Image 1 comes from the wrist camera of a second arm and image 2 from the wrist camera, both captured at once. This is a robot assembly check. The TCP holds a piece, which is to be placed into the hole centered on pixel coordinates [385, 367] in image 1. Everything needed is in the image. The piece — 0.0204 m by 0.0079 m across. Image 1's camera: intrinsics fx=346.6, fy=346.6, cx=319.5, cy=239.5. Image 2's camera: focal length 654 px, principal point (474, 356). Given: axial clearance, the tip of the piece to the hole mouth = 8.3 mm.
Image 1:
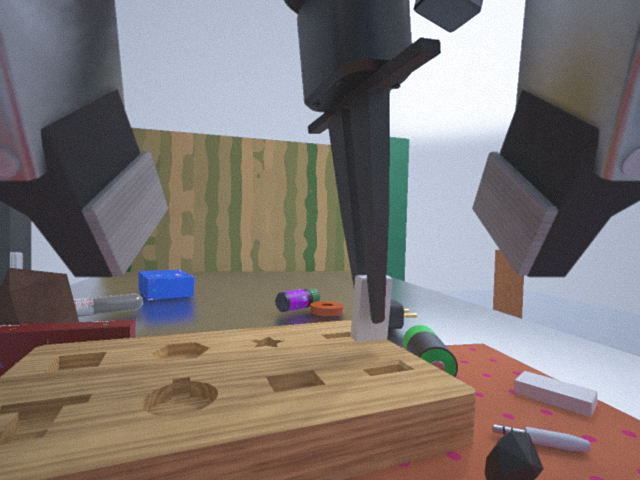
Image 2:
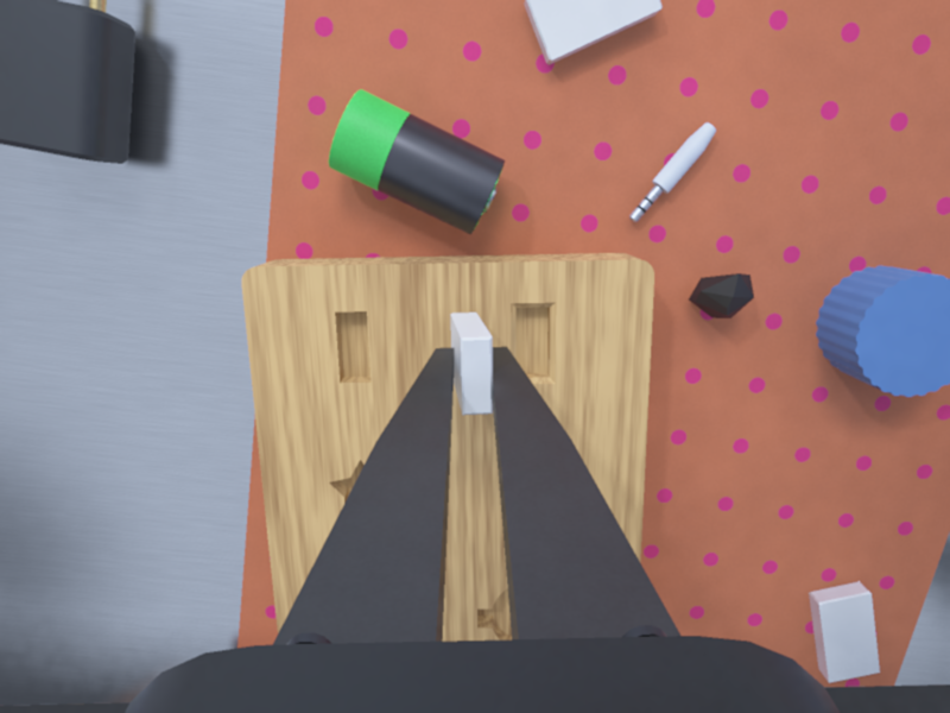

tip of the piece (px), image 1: (368, 338)
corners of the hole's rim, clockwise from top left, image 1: (361, 366), (398, 361), (410, 368), (371, 374)
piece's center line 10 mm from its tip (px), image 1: (370, 322)
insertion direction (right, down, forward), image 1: [-0.03, 1.00, 0.03]
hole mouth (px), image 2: (533, 344)
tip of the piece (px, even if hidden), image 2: (463, 345)
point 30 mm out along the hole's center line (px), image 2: (543, 368)
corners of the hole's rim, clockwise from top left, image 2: (516, 308), (550, 308), (549, 378), (516, 379)
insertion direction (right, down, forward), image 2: [-0.01, -0.24, 0.97]
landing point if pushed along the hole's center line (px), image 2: (464, 339)
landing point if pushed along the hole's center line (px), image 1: (368, 352)
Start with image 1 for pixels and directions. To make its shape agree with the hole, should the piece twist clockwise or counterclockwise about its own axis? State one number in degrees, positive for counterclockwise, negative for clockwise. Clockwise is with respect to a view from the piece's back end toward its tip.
0
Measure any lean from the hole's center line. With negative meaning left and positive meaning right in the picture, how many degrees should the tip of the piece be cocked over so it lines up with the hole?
3°
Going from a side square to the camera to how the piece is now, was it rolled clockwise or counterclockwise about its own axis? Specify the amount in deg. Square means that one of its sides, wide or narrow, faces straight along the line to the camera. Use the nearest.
31° counterclockwise
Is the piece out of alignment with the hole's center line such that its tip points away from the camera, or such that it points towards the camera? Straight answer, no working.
away
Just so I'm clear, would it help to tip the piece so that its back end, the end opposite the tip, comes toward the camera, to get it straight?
No
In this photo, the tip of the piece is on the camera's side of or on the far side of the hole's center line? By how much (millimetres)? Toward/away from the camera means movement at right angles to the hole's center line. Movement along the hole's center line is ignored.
20.2 mm to the far side
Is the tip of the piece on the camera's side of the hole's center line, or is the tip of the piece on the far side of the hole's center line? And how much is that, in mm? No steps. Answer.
20.2 mm to the far side
